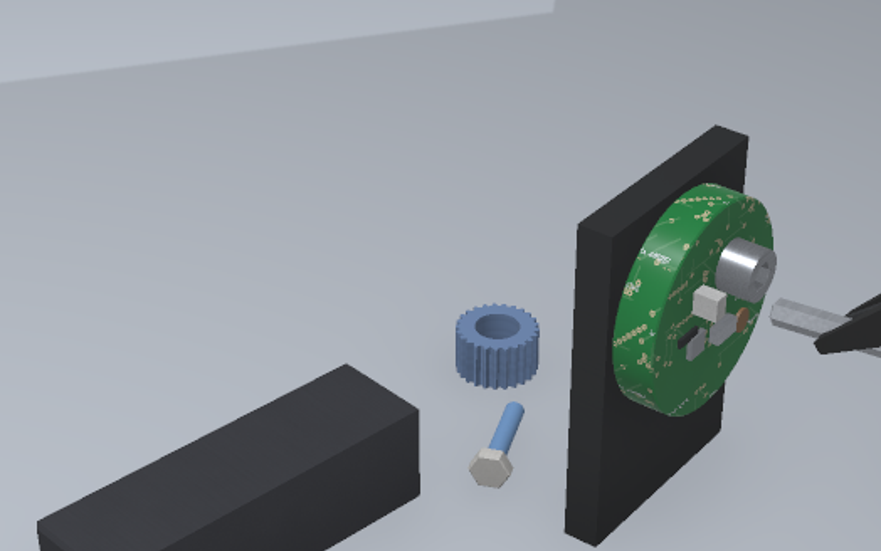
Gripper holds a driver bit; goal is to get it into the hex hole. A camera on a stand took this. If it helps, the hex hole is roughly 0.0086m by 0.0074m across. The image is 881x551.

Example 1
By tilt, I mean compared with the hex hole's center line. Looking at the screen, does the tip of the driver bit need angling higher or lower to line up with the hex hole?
Higher

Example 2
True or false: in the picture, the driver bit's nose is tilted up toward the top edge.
False

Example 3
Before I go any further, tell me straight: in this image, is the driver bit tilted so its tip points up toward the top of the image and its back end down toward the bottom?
No

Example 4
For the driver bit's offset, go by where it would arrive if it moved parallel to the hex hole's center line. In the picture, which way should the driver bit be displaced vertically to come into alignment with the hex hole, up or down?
Up

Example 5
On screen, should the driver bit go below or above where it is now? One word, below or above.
above
